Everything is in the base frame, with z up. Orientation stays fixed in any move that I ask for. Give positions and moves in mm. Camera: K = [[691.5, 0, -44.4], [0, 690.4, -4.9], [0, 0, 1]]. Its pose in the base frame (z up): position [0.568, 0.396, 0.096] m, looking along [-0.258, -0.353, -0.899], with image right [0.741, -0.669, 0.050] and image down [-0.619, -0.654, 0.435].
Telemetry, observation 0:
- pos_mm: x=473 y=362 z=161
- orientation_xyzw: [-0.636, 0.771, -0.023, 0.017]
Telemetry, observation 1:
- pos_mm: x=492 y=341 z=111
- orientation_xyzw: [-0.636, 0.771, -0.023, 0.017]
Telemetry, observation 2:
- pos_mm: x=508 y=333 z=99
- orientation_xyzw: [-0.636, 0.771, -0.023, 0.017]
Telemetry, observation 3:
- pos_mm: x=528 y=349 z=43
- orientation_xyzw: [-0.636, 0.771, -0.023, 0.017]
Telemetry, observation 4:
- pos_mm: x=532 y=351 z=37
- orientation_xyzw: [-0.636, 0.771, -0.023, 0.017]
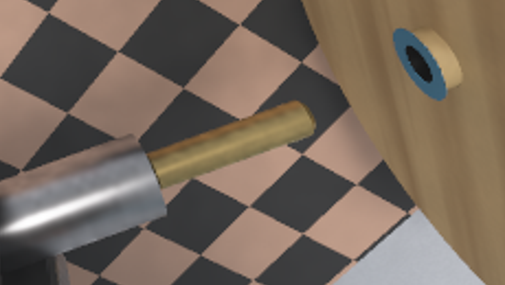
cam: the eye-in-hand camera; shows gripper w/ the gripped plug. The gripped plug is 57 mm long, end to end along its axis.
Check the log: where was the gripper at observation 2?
x=508 y=333 z=99
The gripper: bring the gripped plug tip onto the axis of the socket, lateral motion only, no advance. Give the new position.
x=532 y=351 z=36
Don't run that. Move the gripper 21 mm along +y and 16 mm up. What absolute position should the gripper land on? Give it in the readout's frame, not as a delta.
x=532 y=372 z=53
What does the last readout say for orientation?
[-0.636, 0.771, -0.023, 0.017]
